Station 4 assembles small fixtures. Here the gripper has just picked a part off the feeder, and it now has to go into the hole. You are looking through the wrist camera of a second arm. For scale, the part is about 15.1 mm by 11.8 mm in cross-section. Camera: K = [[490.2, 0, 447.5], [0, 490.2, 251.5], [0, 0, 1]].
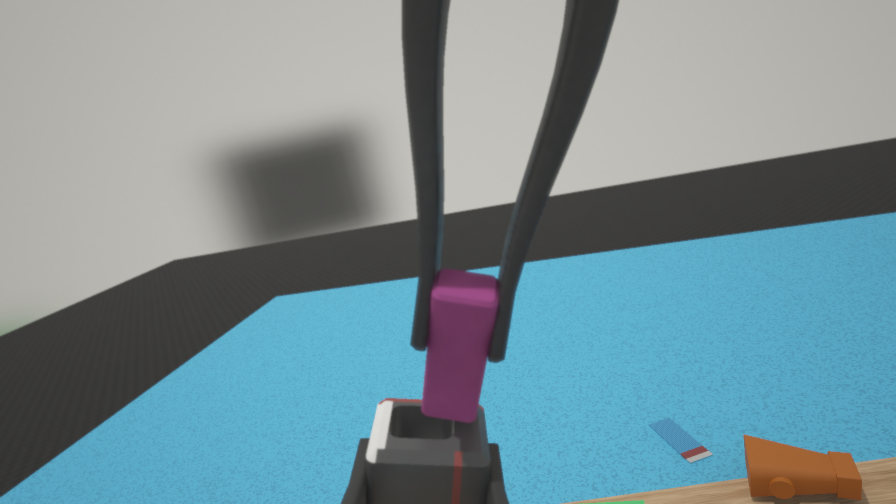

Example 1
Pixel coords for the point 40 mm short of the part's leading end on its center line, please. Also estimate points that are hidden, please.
(465, 293)
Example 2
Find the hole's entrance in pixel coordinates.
(421, 421)
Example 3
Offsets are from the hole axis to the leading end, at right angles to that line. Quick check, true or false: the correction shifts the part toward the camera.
True
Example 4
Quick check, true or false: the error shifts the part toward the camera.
False
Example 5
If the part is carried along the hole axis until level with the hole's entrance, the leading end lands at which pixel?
(449, 411)
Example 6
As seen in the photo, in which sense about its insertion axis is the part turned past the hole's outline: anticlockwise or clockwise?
clockwise
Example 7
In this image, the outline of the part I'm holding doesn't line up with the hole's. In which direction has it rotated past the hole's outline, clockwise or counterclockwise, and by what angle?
Clockwise, 6°.
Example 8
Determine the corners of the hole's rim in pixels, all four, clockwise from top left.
(392, 404), (453, 407), (454, 440), (386, 437)
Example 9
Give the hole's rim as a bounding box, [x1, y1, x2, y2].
[386, 404, 454, 440]
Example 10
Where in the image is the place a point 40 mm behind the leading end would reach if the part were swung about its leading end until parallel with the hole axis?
(458, 268)
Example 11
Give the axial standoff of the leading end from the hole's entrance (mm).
2 mm
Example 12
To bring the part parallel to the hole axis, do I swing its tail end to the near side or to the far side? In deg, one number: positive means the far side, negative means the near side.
17
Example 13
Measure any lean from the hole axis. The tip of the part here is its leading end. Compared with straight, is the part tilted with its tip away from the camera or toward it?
It's tilted with its tip away from the camera.
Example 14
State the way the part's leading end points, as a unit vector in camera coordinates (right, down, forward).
[-0.09, 0.82, 0.56]
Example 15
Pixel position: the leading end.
(449, 403)
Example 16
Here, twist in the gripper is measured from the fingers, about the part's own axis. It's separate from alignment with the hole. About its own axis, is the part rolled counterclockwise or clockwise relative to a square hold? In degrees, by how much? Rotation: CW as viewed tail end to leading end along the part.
0°
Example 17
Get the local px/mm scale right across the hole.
3.7
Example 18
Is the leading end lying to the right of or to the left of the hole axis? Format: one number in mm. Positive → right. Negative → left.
7
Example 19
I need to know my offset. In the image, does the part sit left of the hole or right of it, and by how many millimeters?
Right of it, 7 mm
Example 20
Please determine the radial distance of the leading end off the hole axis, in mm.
9 mm
